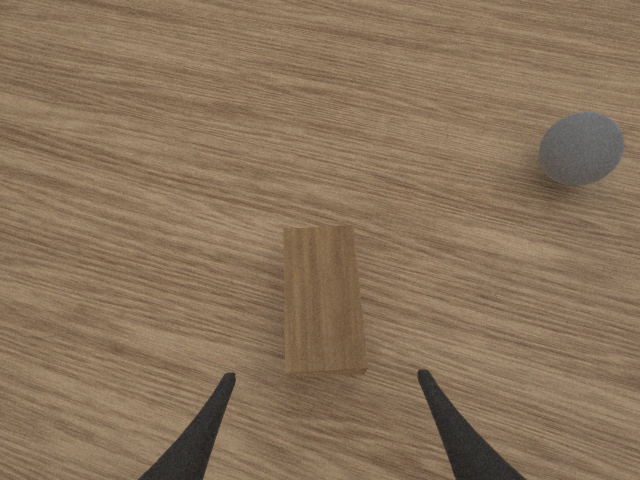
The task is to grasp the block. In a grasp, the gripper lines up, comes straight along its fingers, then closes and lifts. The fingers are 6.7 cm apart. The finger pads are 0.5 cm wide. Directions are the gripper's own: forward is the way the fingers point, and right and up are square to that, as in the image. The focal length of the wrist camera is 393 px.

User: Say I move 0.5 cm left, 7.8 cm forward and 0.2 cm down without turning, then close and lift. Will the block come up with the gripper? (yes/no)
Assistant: yes

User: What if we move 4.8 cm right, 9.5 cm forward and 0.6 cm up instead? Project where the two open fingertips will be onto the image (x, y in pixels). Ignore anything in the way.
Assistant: [348, 277] and [460, 275]

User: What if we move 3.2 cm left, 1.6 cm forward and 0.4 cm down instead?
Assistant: [166, 363] and [328, 361]
